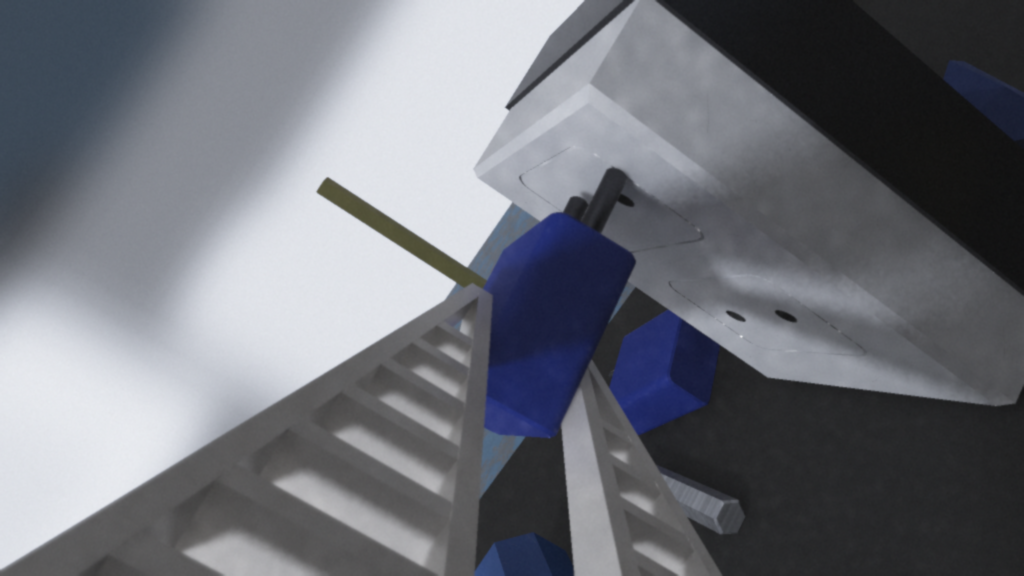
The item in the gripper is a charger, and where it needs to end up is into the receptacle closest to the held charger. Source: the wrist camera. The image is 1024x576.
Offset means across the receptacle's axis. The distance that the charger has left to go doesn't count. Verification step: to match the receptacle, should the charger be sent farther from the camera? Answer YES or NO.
YES
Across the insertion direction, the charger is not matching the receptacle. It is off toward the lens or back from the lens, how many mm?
Toward the lens, 11.6 mm.
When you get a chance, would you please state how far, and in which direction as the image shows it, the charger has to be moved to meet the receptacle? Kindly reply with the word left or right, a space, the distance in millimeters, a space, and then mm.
right 3.0 mm
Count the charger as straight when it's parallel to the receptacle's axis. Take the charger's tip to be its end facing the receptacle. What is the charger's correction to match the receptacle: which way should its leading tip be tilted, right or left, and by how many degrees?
Right, 4 degrees
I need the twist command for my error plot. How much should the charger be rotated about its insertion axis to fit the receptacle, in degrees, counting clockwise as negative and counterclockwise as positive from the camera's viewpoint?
-4°
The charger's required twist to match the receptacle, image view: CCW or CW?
CW
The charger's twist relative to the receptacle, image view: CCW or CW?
CCW
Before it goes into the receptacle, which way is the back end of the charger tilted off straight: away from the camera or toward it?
The back end is tilted 6° toward the camera.
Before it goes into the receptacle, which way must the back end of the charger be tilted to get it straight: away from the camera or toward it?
The back end must be tilted 6° away from the camera.
